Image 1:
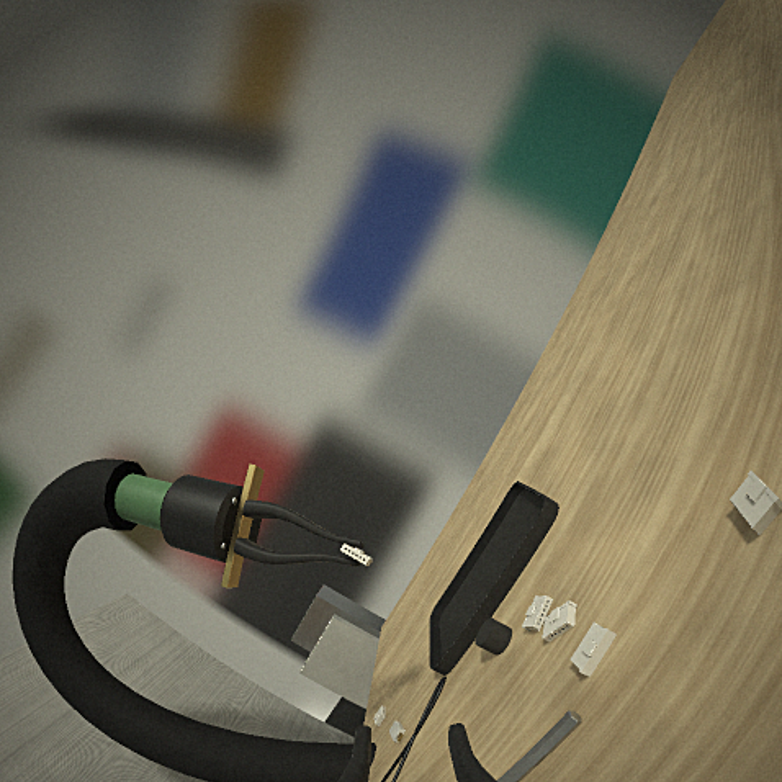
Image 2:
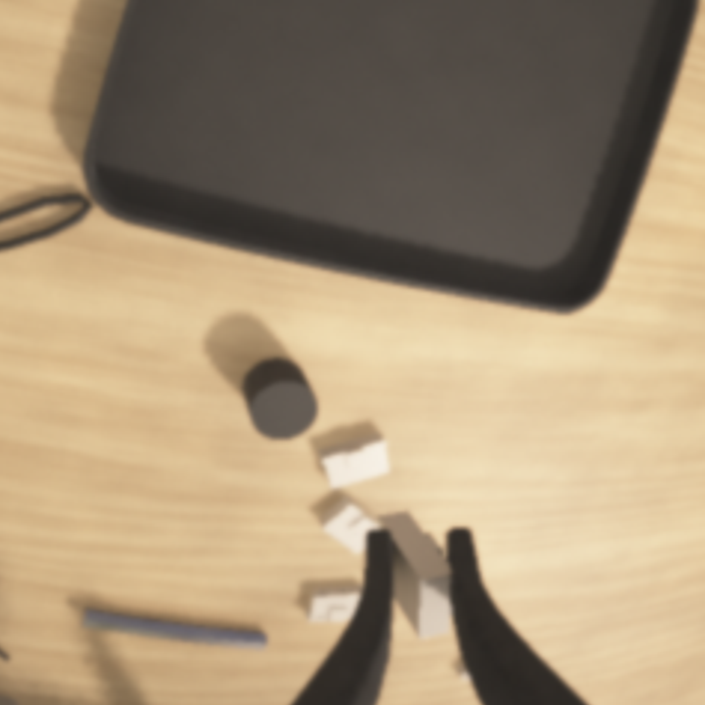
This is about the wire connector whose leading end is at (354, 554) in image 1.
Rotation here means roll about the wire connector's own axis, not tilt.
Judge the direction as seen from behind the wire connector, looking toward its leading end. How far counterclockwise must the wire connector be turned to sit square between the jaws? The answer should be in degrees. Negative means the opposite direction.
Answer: -18
